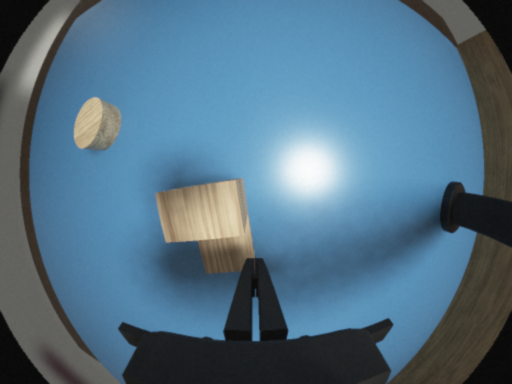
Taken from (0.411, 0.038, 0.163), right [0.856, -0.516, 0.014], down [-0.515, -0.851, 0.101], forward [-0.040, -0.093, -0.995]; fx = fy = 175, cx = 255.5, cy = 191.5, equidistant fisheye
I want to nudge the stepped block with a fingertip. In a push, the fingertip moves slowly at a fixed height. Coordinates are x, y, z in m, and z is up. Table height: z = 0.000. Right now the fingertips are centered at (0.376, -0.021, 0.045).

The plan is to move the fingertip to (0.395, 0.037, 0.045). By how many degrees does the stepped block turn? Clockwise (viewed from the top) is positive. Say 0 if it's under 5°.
-46

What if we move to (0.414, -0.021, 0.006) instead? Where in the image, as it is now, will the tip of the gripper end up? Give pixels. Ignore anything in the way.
(288, 226)
